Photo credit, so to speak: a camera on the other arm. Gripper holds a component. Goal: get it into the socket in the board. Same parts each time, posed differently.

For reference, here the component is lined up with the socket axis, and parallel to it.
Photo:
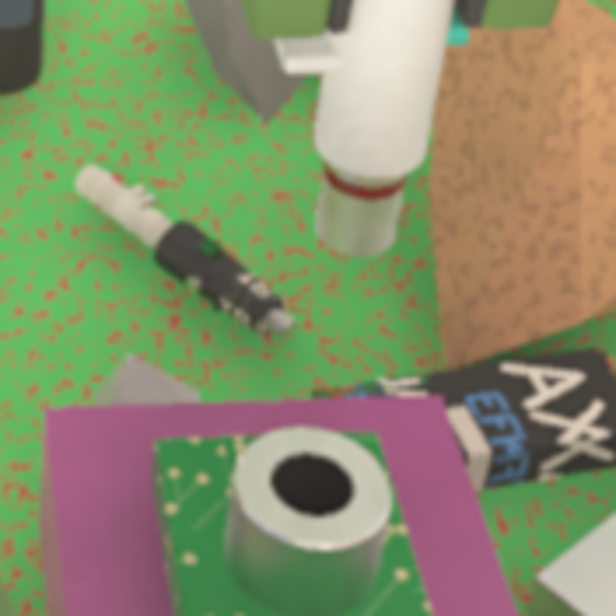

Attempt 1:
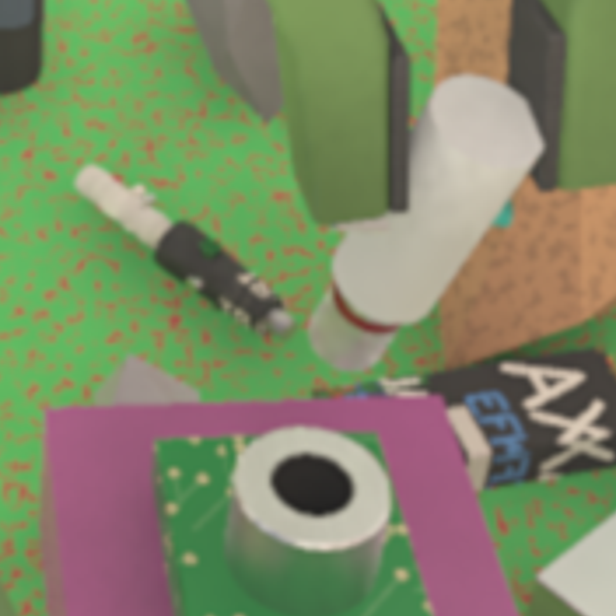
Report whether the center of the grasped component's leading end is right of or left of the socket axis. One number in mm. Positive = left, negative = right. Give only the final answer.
-0.9

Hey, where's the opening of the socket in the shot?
(312, 484)

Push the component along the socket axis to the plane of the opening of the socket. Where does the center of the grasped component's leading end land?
(317, 495)

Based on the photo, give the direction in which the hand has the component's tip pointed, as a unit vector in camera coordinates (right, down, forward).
[-0.22, 0.66, 0.72]

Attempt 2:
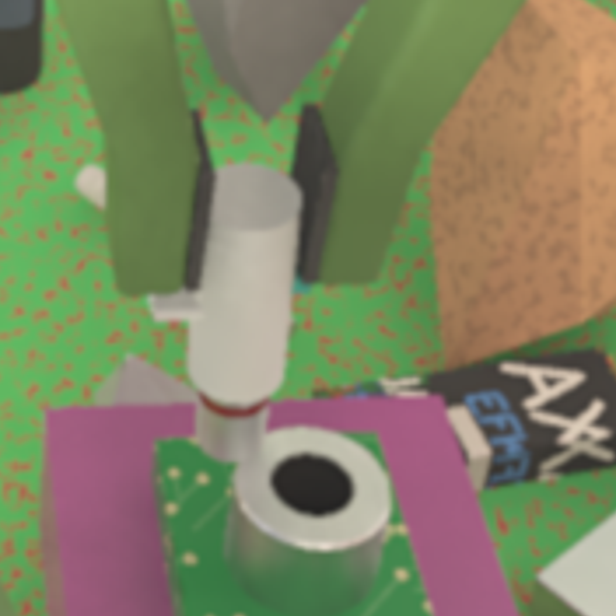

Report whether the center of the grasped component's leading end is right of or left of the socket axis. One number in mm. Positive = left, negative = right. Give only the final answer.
13.0

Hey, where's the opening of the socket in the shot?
(312, 484)

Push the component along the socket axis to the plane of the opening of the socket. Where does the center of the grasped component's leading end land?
(229, 439)

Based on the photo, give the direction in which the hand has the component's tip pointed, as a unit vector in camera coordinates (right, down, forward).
[0.02, 0.81, 0.59]

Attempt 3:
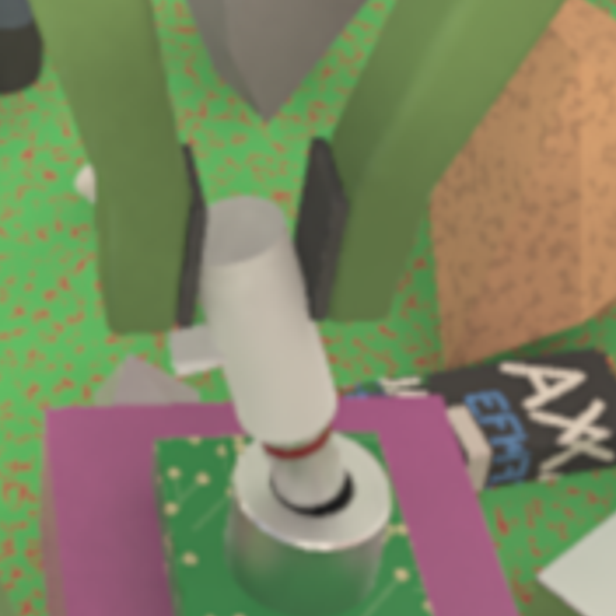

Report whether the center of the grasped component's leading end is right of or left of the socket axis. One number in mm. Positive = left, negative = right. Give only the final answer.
0.5

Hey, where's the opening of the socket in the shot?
(312, 484)

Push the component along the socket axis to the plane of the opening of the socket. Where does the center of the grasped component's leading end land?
(308, 490)

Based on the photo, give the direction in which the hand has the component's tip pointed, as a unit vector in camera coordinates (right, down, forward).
[0.30, 0.81, 0.50]

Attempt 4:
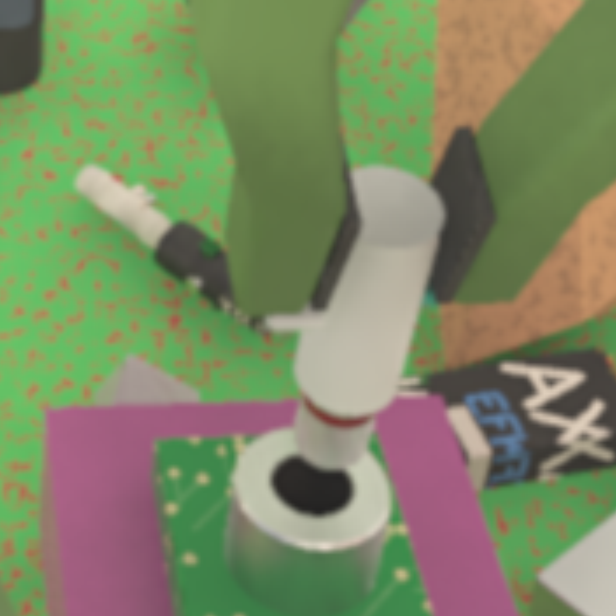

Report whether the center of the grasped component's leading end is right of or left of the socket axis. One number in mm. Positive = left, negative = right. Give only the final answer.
-1.4

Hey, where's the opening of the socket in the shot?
(312, 484)

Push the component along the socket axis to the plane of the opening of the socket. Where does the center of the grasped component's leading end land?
(319, 503)

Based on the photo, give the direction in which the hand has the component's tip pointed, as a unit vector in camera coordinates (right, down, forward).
[-0.03, 0.75, 0.66]

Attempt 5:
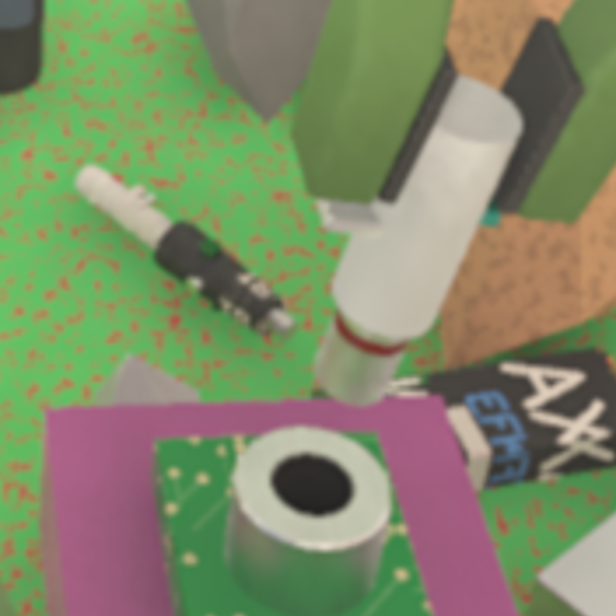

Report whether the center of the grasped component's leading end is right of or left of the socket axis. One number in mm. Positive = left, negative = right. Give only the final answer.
-2.5

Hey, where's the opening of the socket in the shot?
(312, 484)

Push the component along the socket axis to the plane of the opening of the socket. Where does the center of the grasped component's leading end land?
(327, 498)

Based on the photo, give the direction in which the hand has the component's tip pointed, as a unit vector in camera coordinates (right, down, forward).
[-0.20, 0.80, 0.56]

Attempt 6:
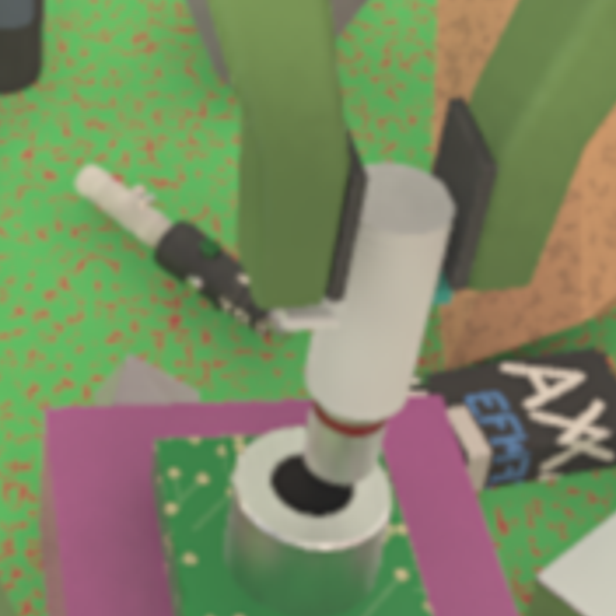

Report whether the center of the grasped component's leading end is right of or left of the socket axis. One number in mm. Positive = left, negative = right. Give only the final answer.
-3.1

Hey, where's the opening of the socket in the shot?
(312, 484)

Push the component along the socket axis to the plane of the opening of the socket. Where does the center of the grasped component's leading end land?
(329, 509)

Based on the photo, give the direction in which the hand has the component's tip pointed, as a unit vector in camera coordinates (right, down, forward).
[-0.05, 0.82, 0.58]

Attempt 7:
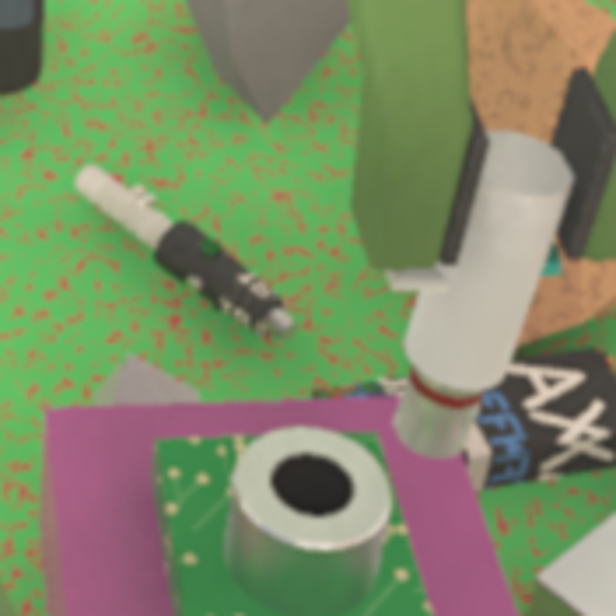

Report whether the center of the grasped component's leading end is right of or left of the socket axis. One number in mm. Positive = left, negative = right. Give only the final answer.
-14.9

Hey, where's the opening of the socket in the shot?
(312, 484)

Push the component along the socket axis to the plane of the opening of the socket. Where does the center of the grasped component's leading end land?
(416, 496)

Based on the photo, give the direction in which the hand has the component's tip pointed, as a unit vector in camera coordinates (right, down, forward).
[-0.11, 0.84, 0.53]
